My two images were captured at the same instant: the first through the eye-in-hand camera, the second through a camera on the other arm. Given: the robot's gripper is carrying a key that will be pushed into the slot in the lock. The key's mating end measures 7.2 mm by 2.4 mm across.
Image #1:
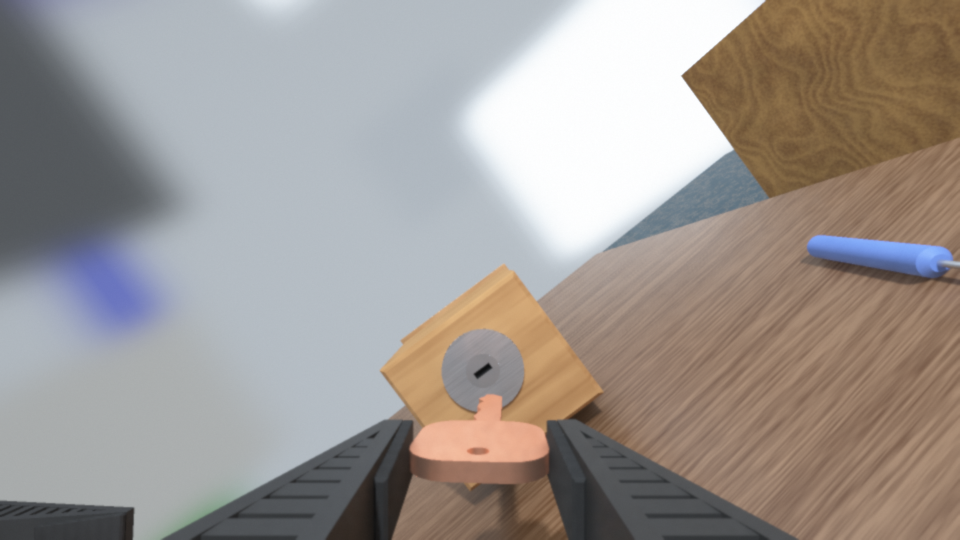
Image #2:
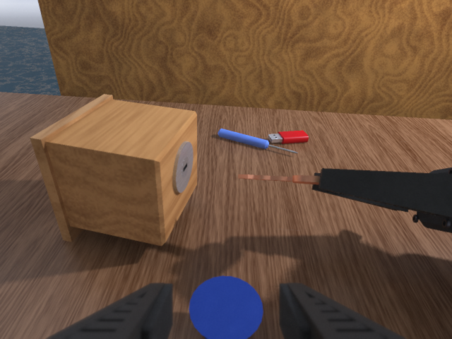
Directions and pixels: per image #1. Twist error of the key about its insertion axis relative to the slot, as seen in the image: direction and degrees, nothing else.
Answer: clockwise 37°

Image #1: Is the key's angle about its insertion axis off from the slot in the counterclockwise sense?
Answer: No.
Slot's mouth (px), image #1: (482, 370)
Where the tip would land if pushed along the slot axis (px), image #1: (487, 370)
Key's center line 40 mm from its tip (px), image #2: (306, 179)
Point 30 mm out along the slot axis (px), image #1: (484, 395)
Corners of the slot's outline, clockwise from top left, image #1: (473, 373), (488, 362), (492, 367), (477, 379)

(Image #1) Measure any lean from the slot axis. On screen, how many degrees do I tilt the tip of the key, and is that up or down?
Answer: 6°, up
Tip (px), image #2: (238, 176)
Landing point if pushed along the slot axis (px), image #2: (186, 167)
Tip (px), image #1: (490, 398)
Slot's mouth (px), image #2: (185, 167)
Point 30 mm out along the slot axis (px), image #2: (232, 175)

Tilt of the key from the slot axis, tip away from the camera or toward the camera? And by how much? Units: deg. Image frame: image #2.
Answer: Away, 4°

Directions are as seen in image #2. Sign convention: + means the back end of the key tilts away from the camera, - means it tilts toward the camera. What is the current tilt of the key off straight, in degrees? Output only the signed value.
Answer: -4
